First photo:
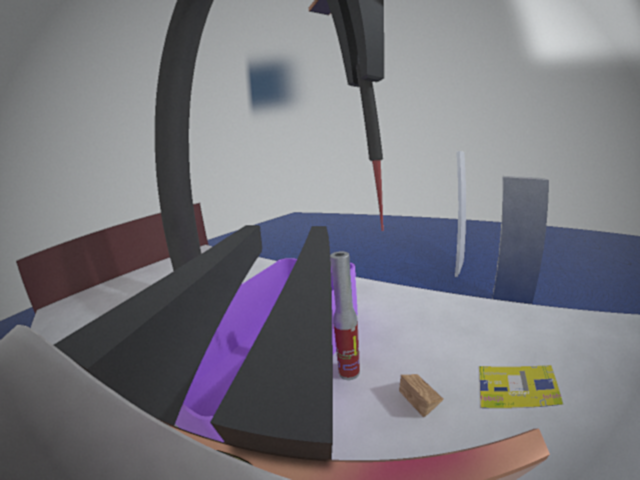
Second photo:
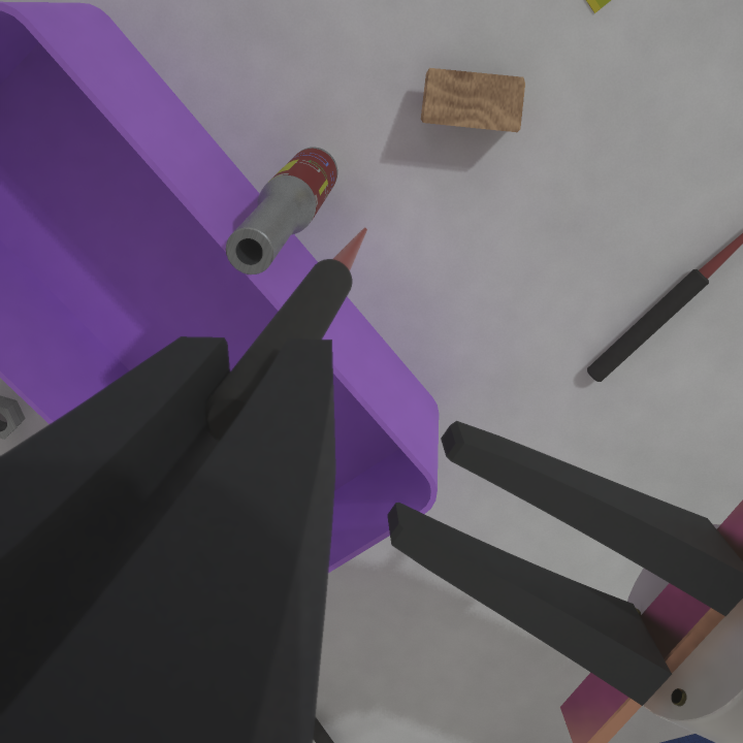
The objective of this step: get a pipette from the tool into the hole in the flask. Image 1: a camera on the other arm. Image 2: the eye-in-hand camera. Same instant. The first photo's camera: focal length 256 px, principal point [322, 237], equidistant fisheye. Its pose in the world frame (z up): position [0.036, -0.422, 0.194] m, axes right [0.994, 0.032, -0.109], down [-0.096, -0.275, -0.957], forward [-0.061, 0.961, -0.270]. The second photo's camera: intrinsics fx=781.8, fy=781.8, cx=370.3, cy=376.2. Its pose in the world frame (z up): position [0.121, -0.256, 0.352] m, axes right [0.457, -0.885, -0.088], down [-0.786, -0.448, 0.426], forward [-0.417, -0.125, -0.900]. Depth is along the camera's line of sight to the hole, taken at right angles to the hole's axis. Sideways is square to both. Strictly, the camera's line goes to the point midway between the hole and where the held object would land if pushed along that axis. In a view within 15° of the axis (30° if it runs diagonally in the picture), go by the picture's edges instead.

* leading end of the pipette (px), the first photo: [382, 230]
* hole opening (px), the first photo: [339, 254]
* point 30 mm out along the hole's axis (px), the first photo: [335, 216]
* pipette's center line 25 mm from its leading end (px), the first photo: [379, 192]
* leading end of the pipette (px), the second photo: [365, 229]
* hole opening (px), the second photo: [249, 251]
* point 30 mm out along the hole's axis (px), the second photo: [223, 283]
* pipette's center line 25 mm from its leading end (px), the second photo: [348, 254]
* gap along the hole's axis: 0.023 m
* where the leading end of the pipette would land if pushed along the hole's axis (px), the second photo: [372, 209]
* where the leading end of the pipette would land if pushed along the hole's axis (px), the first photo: [383, 263]

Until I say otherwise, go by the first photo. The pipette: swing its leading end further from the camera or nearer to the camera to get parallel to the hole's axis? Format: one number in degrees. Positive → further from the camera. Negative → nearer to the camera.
+4

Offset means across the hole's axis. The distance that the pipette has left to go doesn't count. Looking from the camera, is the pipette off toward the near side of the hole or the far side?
Near side

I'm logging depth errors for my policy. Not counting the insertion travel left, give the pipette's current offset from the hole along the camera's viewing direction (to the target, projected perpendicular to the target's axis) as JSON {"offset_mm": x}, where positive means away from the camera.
{"offset_mm": -24}

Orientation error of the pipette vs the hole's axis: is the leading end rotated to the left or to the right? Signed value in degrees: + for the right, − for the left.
+1

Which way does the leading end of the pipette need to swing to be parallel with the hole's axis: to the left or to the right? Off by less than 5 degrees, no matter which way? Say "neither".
neither
